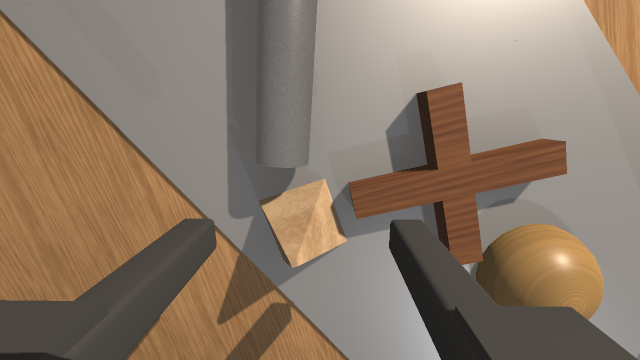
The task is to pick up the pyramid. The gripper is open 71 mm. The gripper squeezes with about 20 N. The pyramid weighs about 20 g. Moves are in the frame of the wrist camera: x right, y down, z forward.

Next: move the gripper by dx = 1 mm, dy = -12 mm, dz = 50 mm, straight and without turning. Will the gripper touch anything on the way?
Yes.

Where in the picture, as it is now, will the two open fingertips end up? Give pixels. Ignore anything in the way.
(249, 197) and (369, 197)
